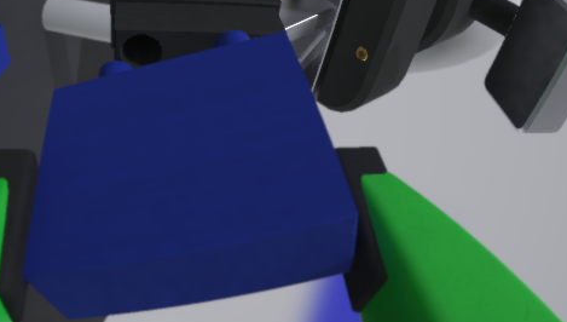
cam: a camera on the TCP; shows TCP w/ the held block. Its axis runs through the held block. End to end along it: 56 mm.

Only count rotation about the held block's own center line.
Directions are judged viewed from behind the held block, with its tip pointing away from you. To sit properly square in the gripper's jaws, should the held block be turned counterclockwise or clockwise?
Clockwise

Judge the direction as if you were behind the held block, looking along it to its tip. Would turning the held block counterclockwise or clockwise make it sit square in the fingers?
Clockwise

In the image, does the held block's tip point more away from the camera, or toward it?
Away

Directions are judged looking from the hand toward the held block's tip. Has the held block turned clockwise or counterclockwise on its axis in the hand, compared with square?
Counterclockwise
